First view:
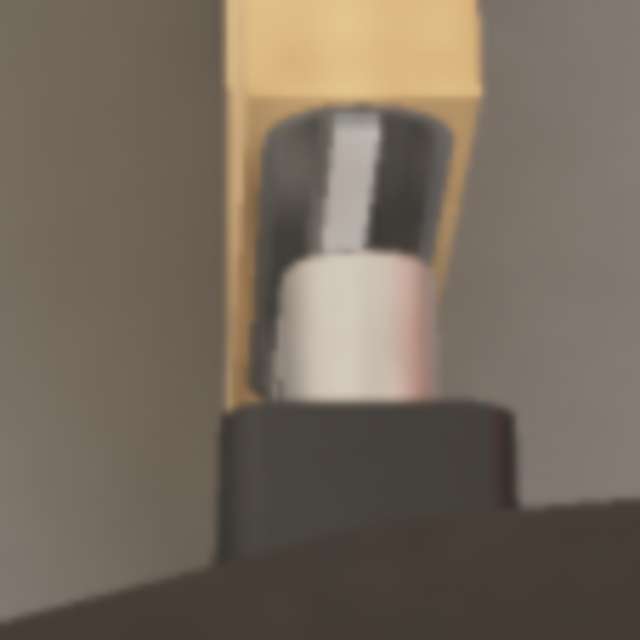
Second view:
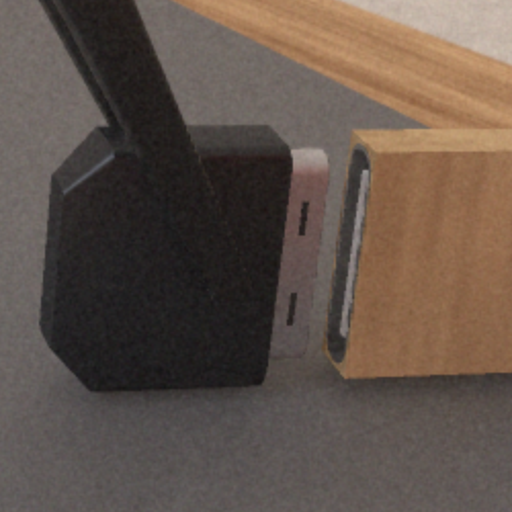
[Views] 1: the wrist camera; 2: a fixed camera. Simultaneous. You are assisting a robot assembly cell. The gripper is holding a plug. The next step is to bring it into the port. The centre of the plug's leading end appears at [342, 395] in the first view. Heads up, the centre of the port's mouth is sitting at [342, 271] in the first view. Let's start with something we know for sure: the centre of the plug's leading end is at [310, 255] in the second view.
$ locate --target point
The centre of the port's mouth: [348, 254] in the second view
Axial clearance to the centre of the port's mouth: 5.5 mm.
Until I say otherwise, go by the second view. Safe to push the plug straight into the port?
Yes. It's lined up and straight, so push it straight in.
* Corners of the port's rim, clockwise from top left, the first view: [281, 113], [442, 113], [392, 402], [259, 402]
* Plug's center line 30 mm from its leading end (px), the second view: [104, 259]
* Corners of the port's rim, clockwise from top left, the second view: [353, 143], [371, 159], [342, 364], [326, 344]
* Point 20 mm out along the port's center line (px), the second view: [212, 258]
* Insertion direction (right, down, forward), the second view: [0.98, 0.00, 0.19]
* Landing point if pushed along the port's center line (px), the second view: [347, 254]
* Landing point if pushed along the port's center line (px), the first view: [339, 271]
